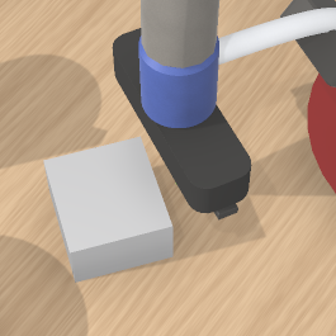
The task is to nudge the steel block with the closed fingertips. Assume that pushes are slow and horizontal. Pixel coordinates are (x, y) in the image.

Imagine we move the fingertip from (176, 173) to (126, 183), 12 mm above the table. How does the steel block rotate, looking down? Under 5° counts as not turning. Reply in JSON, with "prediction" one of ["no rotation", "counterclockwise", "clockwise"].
{"prediction": "counterclockwise"}
